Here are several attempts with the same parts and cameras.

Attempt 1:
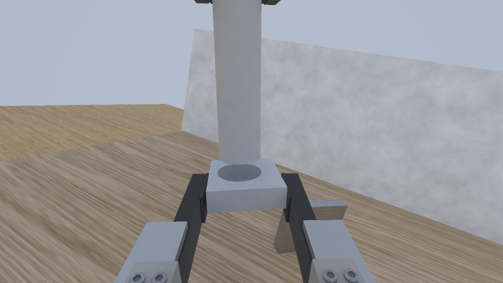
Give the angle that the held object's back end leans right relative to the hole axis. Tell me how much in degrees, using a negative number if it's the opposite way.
0
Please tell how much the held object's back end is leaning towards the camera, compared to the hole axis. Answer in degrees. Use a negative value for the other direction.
0
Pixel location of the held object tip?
(239, 157)
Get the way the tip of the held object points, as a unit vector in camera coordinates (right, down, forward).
[0.00, 0.96, 0.27]

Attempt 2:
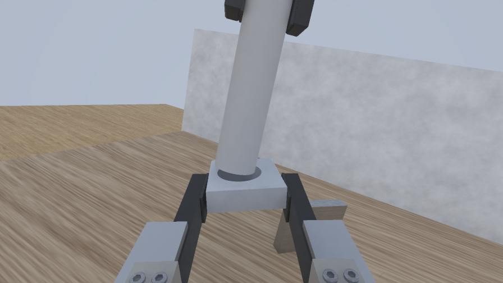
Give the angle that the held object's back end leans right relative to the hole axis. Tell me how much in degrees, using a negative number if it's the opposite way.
13
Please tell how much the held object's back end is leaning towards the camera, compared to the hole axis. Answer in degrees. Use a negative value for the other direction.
-5
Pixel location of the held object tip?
(234, 167)
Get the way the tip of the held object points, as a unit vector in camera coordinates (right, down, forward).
[-0.21, 0.96, 0.17]

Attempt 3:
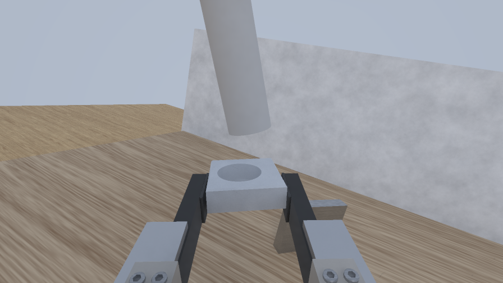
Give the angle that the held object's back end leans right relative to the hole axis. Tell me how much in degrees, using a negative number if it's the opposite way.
-10
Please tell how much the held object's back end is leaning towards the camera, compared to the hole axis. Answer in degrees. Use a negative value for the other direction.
0
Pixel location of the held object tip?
(249, 129)
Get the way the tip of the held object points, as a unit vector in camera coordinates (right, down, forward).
[0.18, 0.94, 0.28]

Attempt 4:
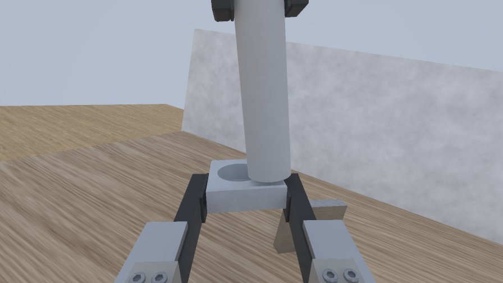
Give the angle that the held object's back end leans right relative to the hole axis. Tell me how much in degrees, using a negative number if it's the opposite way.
-4
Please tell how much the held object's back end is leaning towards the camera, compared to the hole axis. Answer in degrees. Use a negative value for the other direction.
-2
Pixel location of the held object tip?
(269, 173)
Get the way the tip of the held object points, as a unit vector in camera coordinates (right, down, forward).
[0.08, 0.97, 0.24]

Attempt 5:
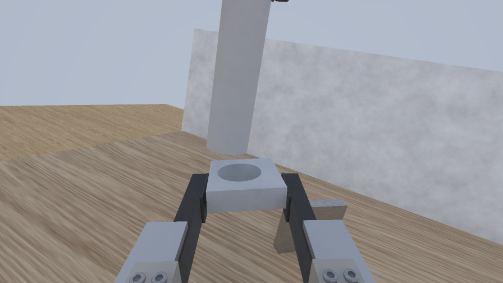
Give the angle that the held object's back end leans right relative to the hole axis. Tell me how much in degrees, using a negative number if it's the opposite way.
9
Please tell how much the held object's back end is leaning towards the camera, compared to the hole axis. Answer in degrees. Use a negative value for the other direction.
0
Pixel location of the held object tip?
(226, 148)
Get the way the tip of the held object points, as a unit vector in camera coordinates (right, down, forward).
[-0.16, 0.96, 0.25]

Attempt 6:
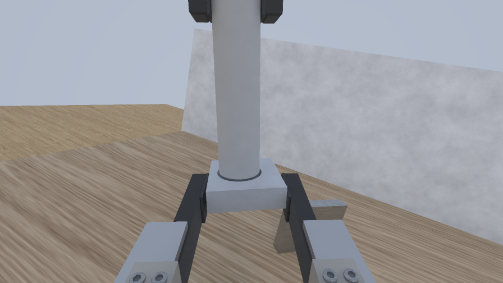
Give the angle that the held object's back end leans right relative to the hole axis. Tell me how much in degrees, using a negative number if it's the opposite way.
0
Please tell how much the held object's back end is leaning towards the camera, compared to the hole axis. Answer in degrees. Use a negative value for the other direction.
0
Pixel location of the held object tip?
(239, 170)
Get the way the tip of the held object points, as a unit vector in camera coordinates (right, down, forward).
[0.00, 0.96, 0.28]

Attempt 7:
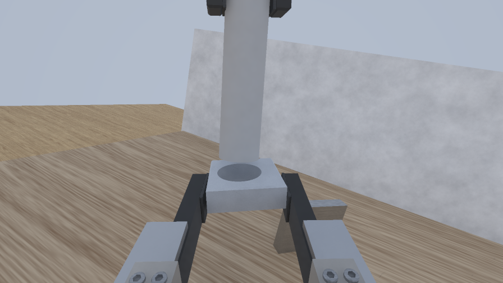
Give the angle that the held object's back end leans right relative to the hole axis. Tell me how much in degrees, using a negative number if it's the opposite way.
4
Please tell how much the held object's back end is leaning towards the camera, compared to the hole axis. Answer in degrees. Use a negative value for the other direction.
-7
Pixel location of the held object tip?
(238, 157)
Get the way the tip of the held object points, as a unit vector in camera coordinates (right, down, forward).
[-0.06, 0.99, 0.16]

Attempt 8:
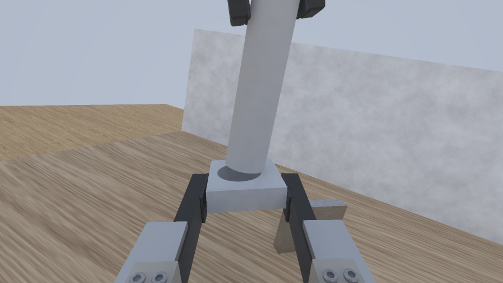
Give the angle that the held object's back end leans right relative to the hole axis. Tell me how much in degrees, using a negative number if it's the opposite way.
11
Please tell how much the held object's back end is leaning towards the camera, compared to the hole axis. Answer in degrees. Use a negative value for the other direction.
0
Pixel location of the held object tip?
(244, 165)
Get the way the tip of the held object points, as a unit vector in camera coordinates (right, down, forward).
[-0.18, 0.95, 0.26]
